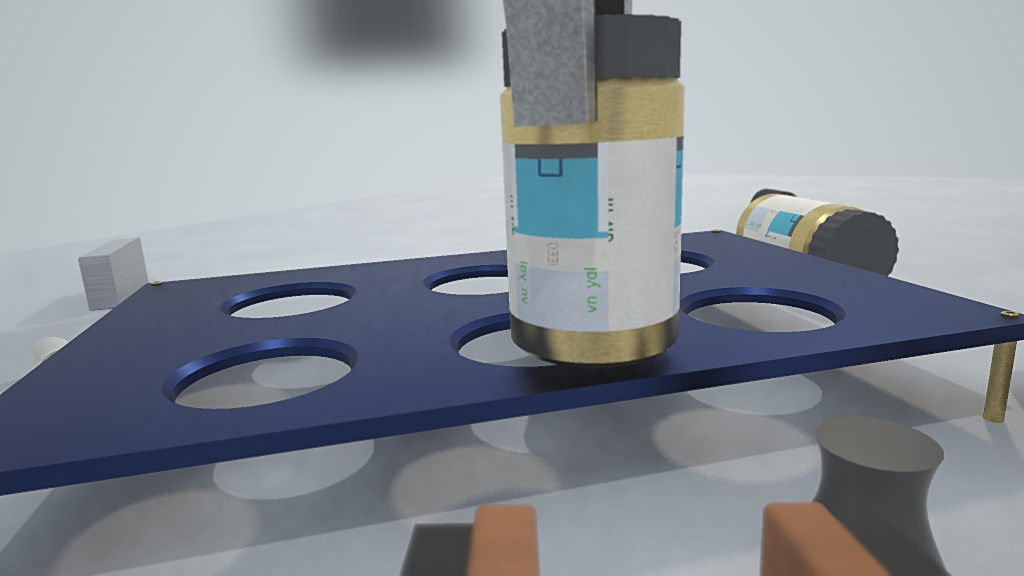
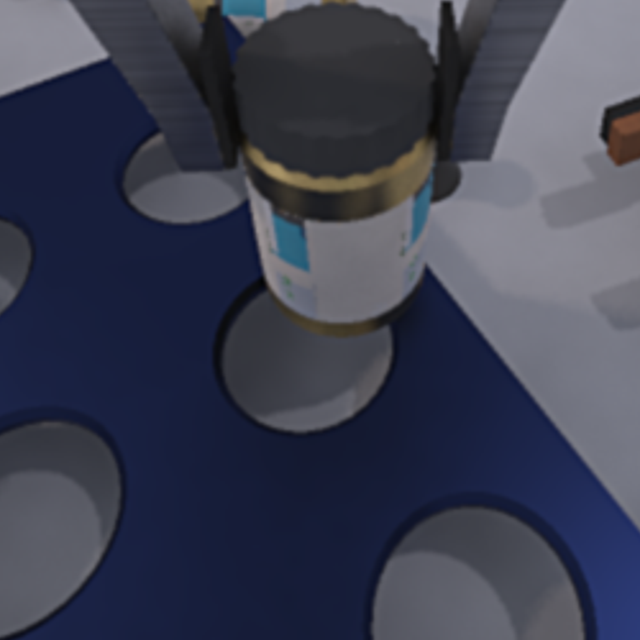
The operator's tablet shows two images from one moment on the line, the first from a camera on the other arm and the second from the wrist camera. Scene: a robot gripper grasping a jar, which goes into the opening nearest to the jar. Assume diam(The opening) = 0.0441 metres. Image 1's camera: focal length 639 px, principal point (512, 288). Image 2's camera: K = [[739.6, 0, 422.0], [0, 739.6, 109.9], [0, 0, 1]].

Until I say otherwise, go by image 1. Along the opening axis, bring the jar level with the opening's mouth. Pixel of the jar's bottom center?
(593, 351)
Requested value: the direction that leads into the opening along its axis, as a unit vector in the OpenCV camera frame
[0.05, 0.97, 0.25]
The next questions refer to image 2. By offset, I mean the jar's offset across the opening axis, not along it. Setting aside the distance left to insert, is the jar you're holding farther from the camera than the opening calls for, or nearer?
Farther
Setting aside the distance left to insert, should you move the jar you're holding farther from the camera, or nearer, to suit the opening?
Nearer
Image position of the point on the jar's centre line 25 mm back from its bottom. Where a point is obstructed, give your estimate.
(343, 214)
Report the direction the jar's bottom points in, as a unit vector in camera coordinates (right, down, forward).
[-0.05, 0.70, 0.71]
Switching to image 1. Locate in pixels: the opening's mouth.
(533, 335)
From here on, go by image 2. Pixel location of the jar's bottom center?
(345, 268)
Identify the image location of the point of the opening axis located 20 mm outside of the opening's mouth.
(301, 302)
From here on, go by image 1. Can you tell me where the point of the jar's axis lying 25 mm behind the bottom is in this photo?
(592, 245)
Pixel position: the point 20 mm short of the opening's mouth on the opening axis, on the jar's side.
(530, 266)
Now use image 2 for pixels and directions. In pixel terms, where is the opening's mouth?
(307, 341)
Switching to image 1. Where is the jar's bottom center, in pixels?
(593, 339)
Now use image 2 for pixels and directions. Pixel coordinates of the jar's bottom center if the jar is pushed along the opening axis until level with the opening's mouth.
(346, 275)
